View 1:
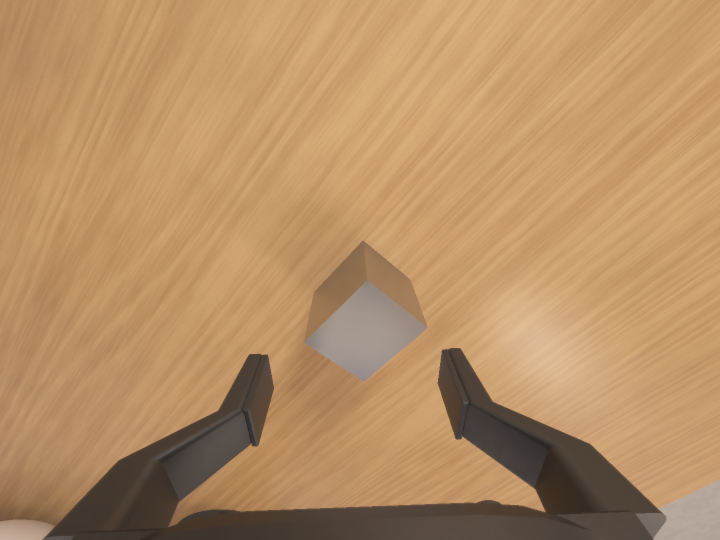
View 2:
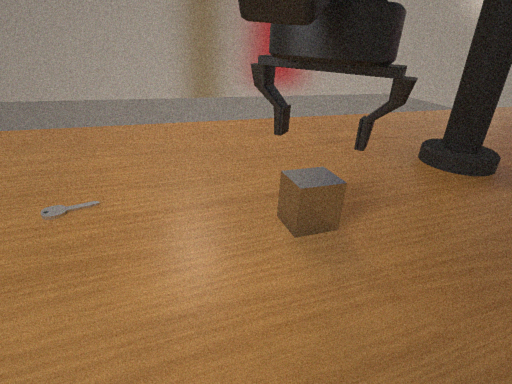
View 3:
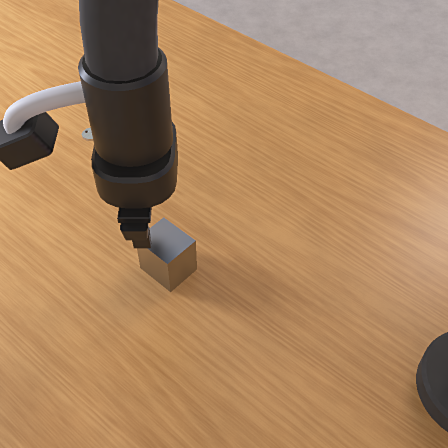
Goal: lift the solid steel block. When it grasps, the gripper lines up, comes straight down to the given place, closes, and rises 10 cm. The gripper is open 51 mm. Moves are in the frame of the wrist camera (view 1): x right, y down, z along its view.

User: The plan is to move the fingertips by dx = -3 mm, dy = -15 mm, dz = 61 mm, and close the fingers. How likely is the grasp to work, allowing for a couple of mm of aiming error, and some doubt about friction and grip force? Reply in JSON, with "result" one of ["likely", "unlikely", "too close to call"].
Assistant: {"result": "unlikely"}
